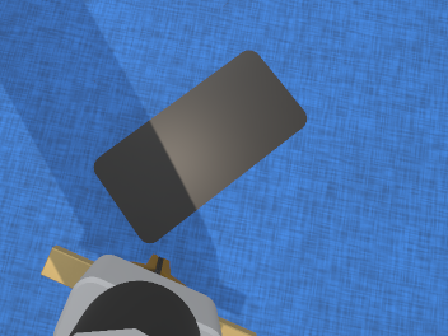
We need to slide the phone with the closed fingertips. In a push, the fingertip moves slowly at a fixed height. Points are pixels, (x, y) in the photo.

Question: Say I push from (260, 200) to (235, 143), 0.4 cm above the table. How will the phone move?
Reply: It slides, and turns counterclockwise by about 20° (seen from above).
